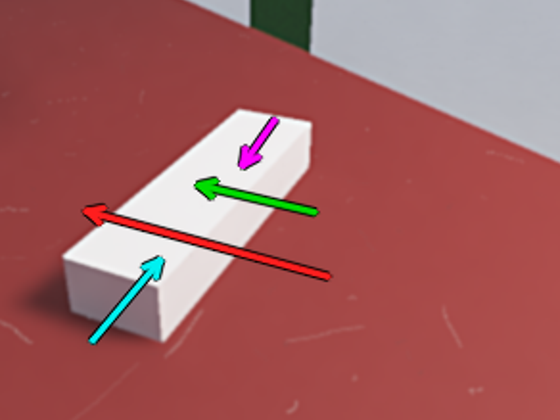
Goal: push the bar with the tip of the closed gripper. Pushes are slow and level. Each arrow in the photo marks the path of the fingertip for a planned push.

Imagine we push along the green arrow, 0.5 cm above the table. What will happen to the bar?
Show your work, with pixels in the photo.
The push goes from (314, 212) to (198, 185).
In the photo, it goes mostly left.
The center of mass is at (208, 203). Projected to the push's height, it's at (209, 214).
The push's line passes above the center of mass.
Pushing left, above the center of mass, turns it counterclockwise.
Answer: It slides, and turns counterclockwise by about 35° (seen from above).
